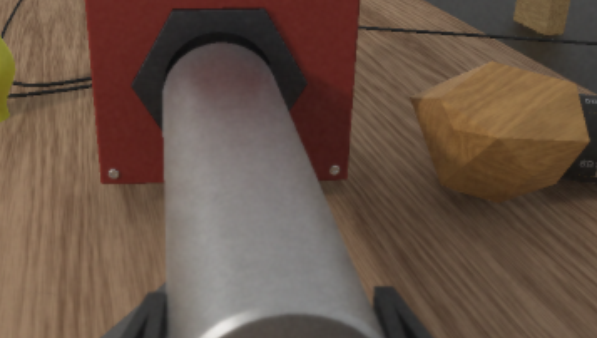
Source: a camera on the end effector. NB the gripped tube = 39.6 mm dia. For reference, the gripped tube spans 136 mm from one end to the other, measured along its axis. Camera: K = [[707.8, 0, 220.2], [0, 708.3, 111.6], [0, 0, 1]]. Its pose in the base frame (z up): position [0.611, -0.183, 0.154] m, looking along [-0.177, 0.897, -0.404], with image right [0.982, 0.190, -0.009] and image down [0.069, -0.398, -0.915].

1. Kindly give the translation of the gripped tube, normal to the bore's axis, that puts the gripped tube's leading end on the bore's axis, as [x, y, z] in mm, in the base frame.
[0.0, 0.0, 0.1]
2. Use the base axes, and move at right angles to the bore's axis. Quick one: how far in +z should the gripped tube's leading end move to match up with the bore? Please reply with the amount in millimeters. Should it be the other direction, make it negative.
0.1
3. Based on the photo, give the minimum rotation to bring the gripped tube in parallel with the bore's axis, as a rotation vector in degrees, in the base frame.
[0, 0, -4]
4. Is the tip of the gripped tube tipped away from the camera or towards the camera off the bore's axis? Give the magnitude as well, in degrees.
0°
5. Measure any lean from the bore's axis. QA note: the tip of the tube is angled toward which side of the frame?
Left
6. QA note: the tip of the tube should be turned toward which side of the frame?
Right
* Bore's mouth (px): (219, 85)
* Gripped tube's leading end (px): (220, 97)
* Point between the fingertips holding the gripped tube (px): (269, 301)
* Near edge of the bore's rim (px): (216, 32)
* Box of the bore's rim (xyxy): [164, 32, 274, 134]
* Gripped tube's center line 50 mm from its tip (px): (234, 165)
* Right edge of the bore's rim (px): (274, 82)
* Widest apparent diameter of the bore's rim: 111 px
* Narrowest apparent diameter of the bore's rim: 102 px
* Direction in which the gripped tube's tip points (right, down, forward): [-0.08, -0.40, 0.91]
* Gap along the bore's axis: 11.3 mm
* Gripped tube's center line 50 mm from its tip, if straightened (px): (223, 165)
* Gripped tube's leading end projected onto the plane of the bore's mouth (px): (219, 85)
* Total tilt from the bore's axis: 4°
